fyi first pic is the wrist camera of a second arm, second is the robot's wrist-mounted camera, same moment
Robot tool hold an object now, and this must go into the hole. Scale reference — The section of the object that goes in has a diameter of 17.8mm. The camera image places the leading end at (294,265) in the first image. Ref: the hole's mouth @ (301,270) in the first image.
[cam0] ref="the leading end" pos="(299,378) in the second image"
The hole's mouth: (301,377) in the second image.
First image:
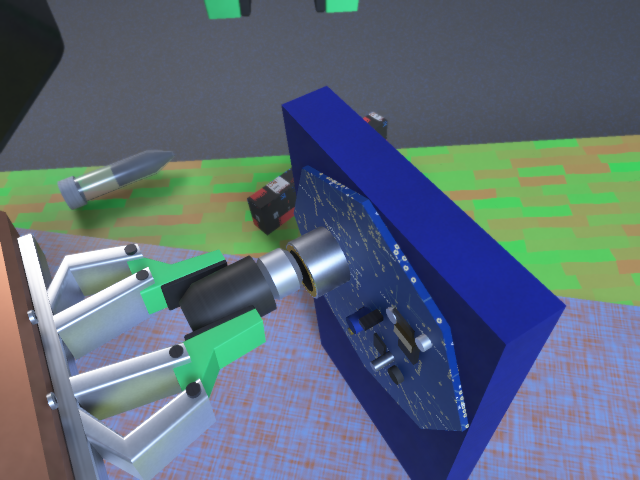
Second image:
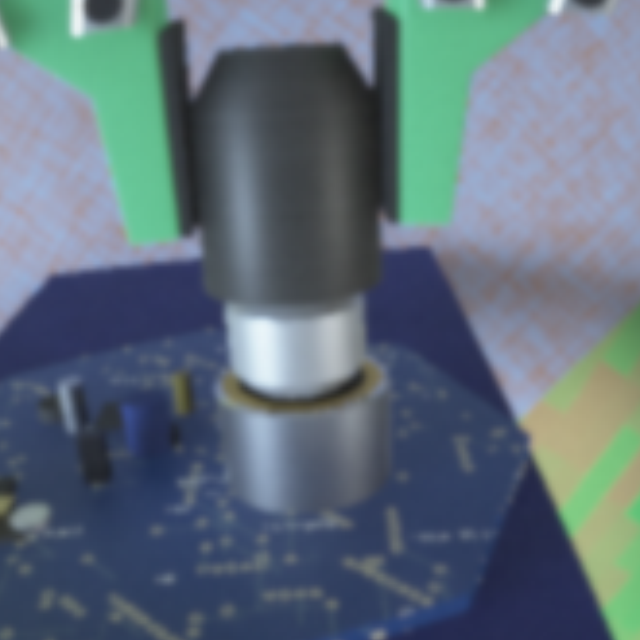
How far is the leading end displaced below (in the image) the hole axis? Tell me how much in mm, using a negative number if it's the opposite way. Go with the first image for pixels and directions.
-3
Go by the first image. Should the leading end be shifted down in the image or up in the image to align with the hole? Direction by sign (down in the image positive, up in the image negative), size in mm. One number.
3
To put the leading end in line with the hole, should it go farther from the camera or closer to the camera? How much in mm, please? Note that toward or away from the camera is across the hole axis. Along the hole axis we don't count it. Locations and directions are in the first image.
Farther, 5 mm
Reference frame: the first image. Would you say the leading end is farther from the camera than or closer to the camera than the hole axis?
Closer
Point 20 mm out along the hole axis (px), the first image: (256,294)
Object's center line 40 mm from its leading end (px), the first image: (198,315)
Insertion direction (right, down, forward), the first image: [0.86, -0.44, 0.26]
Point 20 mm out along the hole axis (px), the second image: (293,241)
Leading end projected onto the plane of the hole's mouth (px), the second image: (300,394)
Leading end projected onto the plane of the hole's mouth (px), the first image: (300,262)
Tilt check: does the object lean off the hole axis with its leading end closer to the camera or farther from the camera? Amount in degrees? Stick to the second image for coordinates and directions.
0°
